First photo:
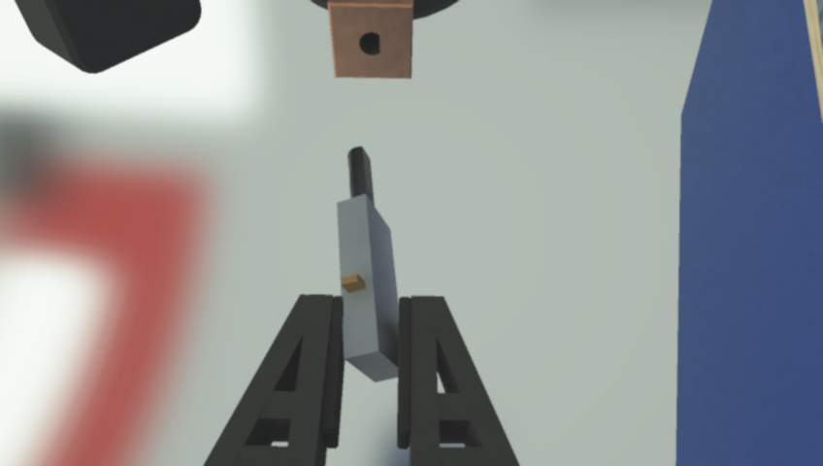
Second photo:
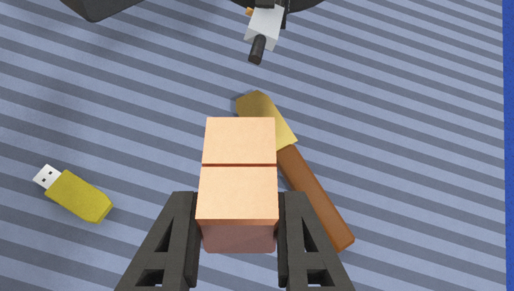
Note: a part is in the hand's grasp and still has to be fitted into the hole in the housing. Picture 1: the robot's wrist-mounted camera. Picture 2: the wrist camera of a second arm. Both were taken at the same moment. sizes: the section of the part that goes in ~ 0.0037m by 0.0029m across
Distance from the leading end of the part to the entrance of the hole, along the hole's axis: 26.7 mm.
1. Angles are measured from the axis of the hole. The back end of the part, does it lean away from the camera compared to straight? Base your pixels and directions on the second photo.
Yes

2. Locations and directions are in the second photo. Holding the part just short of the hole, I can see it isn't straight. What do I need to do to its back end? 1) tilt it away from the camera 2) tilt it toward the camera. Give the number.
2

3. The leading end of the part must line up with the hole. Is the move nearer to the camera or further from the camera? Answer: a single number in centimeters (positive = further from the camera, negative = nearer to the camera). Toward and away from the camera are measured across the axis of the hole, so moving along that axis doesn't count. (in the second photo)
+0.1

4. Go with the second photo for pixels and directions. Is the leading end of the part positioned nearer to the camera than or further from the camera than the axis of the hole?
nearer

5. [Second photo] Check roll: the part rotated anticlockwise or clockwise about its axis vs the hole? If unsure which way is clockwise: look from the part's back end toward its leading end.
anticlockwise
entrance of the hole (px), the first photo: [371, 44]
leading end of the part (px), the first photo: [359, 154]
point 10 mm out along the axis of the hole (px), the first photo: [369, 75]
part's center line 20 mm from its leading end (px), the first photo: [369, 271]
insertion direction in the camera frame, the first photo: [0.00, -0.74, 0.67]
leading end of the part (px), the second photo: [254, 60]
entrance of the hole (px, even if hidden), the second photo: [241, 137]
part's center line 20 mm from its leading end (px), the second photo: [264, 26]
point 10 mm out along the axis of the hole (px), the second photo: [243, 106]
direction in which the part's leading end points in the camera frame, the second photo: [-0.15, 0.70, -0.69]
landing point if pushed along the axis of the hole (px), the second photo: [253, 135]
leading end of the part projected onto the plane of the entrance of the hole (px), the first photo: [368, 57]

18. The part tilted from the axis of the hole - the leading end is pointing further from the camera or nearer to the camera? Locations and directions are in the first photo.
nearer
